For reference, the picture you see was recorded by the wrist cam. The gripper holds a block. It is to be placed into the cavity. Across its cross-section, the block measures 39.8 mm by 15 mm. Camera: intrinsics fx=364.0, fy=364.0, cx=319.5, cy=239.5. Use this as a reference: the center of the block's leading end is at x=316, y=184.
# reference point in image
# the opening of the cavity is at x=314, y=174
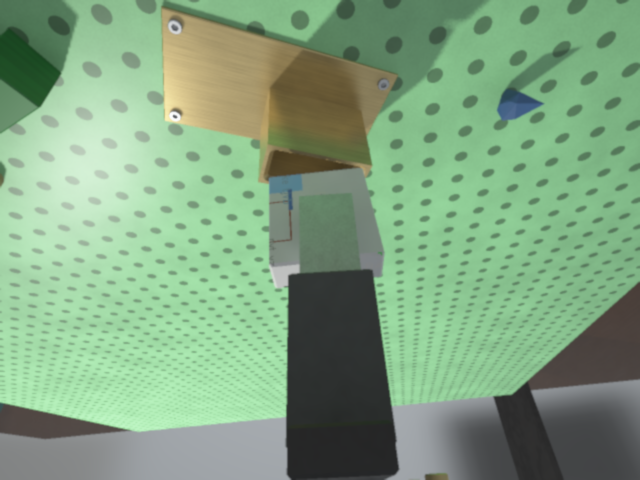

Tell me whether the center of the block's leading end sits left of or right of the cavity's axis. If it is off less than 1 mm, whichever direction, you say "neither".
neither
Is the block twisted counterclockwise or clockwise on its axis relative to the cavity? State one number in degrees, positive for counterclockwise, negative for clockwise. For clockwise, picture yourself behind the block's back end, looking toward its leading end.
21
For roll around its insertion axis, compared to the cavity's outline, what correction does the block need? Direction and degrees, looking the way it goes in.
Clockwise 21°
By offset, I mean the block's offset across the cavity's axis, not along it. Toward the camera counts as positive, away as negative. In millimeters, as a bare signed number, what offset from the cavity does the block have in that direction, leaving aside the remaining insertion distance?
2.8
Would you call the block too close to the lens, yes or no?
Yes
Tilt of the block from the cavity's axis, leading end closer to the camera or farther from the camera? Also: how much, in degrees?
farther, 5°
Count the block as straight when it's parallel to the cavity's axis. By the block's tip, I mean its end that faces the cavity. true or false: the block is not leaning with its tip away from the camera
false
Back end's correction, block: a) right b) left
b
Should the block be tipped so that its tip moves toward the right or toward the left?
Its tip should move toward the right.
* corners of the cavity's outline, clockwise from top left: x=274, y=152, x=362, y=170, x=349, y=192, x=267, y=178
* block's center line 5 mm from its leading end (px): x=317, y=192
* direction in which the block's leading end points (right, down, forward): [-0.09, -0.76, 0.65]
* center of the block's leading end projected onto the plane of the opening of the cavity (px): x=315, y=169
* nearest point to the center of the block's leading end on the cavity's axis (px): x=315, y=189
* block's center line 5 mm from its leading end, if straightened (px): x=317, y=193
